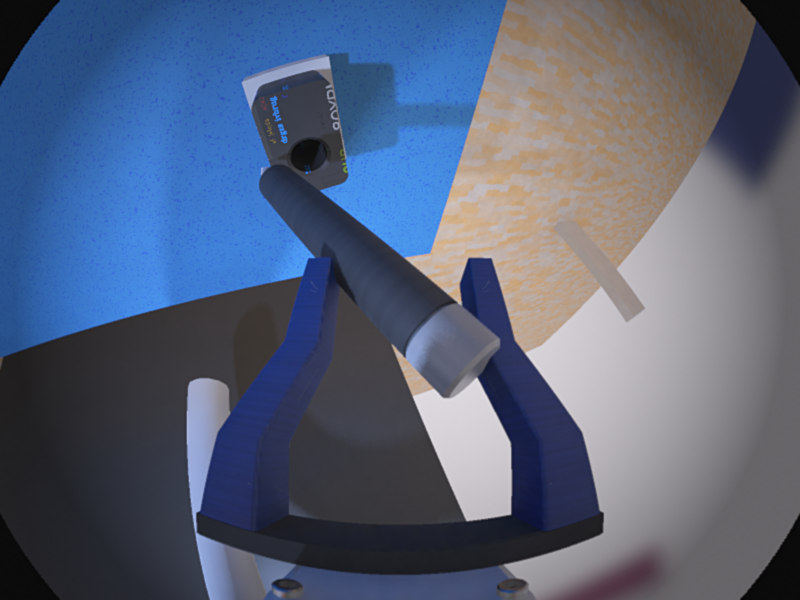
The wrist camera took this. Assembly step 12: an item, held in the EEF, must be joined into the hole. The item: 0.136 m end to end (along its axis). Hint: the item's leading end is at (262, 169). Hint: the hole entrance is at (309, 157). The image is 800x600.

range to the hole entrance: 16.6 cm
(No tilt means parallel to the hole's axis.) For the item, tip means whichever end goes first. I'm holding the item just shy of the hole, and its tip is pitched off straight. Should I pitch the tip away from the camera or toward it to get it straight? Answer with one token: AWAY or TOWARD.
TOWARD
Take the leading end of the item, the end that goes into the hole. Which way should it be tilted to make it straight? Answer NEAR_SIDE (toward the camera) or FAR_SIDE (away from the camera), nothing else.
NEAR_SIDE
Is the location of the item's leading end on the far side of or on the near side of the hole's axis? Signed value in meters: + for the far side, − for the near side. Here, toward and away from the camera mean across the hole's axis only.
-0.003
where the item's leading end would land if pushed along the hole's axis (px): (263, 160)
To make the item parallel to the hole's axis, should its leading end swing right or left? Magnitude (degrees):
right, 17.8°
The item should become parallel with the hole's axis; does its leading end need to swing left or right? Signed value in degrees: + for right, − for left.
17.8
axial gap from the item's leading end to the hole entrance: 0.011 m
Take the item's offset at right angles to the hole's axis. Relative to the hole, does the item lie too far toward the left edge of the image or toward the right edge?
It lies too far toward the left edge.
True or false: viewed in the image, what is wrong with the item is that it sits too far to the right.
False
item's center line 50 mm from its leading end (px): (298, 202)
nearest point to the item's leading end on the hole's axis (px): (311, 165)
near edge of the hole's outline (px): (308, 140)
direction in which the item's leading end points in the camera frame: [-0.63, -0.61, 0.48]
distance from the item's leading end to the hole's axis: 0.026 m
